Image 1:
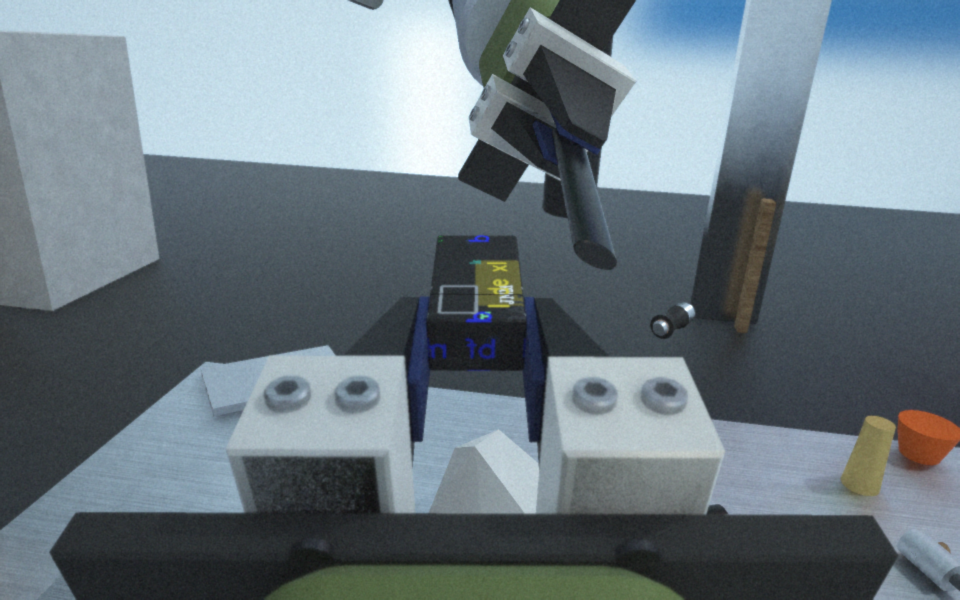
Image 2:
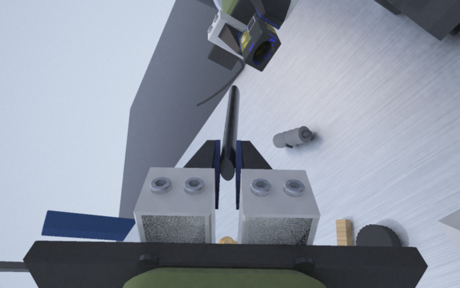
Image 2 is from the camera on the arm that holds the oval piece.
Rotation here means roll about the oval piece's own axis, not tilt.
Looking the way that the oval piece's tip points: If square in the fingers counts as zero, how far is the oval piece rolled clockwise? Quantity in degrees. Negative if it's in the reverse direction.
-4
